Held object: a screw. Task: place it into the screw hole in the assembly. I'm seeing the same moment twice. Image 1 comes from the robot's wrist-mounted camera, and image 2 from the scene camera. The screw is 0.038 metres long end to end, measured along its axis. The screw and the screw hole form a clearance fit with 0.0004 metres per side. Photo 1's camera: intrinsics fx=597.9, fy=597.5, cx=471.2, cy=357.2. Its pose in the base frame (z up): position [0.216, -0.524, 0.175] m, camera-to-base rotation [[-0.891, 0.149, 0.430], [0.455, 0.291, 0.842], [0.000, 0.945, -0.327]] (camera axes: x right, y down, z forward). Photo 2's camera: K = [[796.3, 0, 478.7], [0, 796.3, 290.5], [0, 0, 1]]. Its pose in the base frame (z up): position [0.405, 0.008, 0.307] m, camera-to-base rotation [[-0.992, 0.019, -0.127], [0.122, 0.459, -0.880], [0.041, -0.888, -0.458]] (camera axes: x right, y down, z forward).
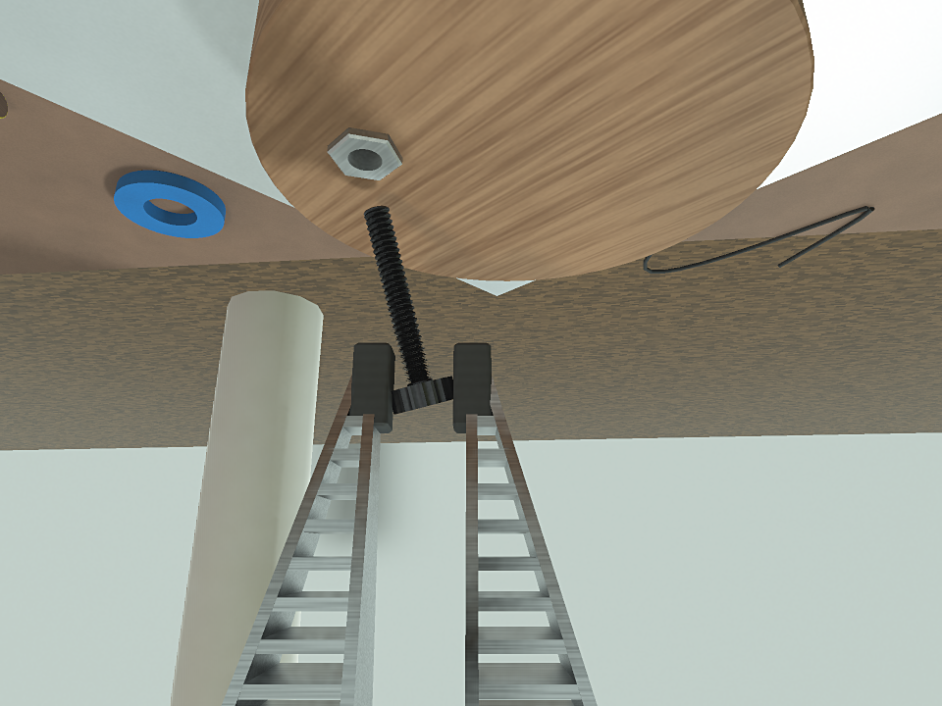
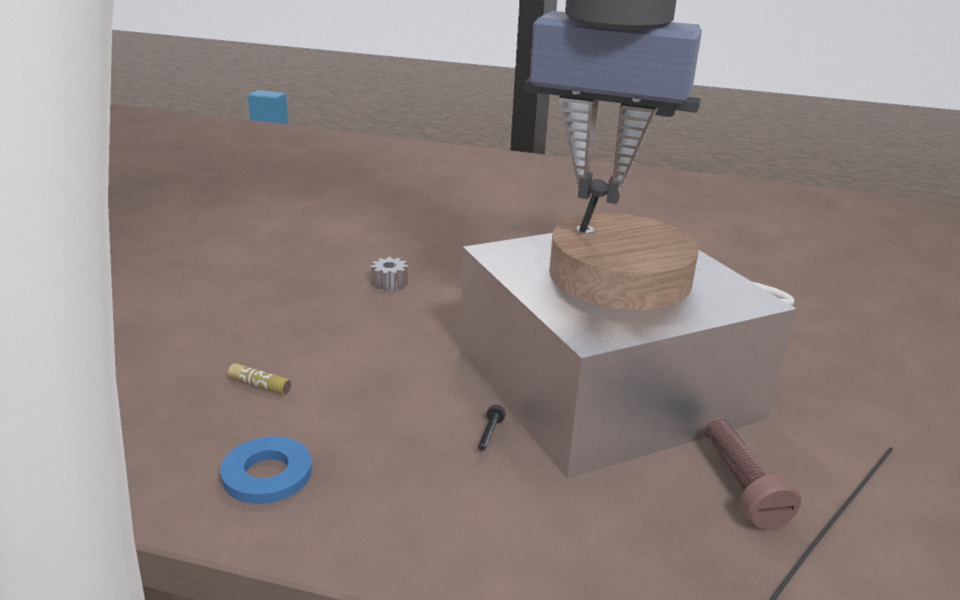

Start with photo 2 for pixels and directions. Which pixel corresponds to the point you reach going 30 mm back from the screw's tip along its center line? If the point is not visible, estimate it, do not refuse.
[596, 194]

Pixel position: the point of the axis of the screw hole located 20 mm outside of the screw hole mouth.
[588, 199]

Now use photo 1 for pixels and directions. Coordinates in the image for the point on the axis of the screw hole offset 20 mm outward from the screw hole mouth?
[357, 265]

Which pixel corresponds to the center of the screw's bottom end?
[376, 210]

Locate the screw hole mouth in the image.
[365, 160]

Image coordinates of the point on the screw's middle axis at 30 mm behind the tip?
[415, 366]

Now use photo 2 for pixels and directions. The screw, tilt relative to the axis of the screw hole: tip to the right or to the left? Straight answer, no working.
Left

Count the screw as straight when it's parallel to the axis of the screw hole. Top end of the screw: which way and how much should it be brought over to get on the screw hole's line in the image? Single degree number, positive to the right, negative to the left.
-11°

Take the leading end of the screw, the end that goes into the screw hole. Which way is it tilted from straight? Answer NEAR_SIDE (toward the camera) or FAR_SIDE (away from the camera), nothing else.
FAR_SIDE

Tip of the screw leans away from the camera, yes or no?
Yes

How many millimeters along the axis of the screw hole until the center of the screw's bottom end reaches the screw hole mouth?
3 mm

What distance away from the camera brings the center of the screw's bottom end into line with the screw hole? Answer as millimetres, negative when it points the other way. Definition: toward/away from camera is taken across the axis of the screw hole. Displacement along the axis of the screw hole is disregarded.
11

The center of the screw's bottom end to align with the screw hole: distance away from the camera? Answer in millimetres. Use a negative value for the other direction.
11

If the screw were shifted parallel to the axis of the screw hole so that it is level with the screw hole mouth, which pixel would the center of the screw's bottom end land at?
[581, 234]

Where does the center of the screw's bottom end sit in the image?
[582, 230]

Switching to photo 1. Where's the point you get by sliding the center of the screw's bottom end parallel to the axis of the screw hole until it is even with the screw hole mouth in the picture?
[376, 197]

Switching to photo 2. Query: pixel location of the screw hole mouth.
[585, 228]
